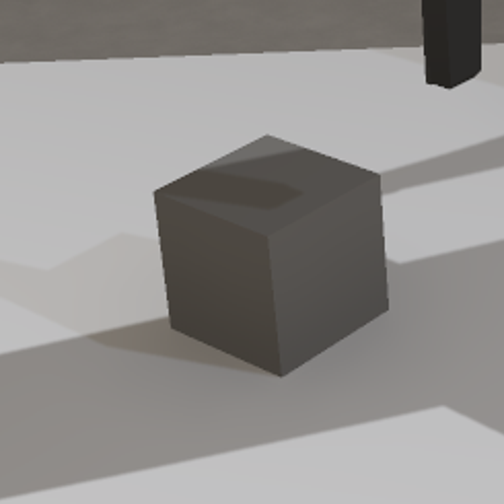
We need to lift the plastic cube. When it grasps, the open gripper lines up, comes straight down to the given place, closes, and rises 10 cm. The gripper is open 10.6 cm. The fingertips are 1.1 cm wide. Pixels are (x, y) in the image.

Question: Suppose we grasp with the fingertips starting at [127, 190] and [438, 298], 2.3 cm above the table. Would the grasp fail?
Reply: No.
